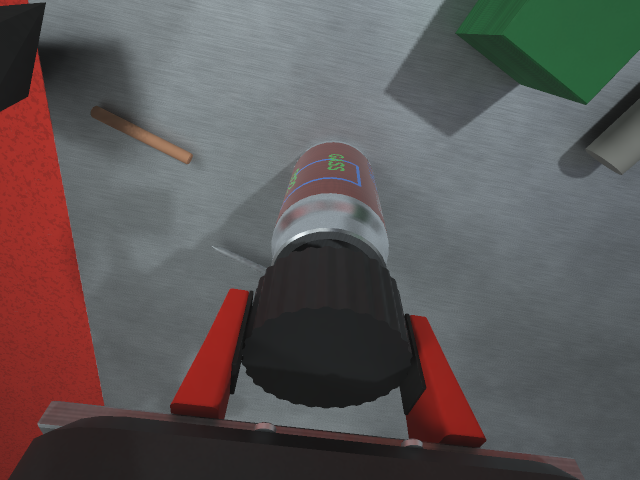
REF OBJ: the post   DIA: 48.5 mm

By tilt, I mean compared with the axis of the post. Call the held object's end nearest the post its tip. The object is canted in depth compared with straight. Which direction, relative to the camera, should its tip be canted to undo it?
Away from the camera
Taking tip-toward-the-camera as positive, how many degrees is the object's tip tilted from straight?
6 degrees
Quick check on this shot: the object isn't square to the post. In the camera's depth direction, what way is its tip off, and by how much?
Toward the camera, 6°
